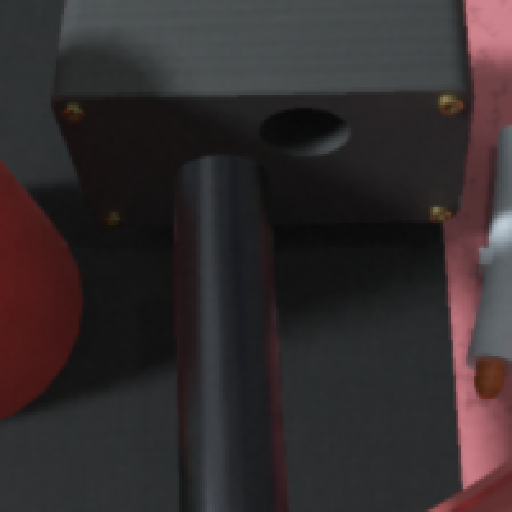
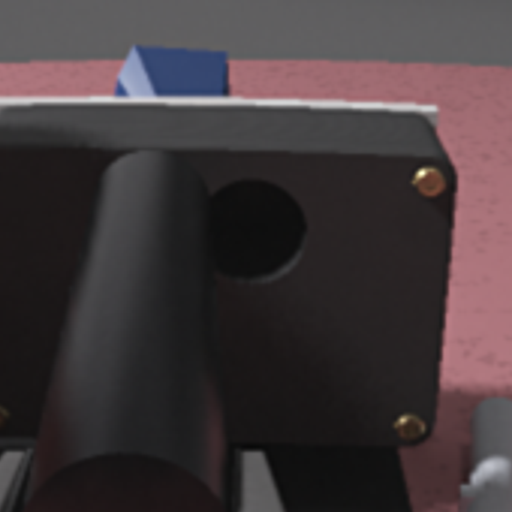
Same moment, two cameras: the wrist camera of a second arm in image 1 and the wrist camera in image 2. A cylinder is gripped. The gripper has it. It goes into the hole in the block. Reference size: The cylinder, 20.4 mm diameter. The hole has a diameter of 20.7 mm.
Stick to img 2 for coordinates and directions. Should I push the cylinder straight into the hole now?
No. Swing the cylinder's rear end 4 deg left, pivoting on its tip. Shift the cylinder 18.3 mm right and 7.3 mm to the far side. Then guide it straight in.
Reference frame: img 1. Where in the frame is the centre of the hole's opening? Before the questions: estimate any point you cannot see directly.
(304, 132)
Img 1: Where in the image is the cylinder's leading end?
(222, 179)
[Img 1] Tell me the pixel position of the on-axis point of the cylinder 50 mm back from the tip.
(229, 400)
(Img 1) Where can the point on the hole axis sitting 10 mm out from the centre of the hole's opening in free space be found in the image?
(304, 170)
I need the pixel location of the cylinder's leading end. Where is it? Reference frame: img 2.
(151, 207)
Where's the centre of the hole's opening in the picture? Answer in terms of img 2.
(251, 232)
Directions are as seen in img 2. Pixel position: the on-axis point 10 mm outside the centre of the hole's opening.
(250, 249)
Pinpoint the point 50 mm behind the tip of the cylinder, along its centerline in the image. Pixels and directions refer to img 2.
(142, 319)
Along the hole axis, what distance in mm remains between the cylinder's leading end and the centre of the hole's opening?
17.7 mm
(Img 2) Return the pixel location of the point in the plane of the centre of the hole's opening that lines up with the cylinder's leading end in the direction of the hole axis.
(160, 179)
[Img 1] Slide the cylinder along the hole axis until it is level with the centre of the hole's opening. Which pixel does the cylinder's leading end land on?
(225, 110)
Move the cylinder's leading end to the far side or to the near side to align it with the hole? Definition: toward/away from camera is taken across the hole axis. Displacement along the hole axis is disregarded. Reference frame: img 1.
Far side
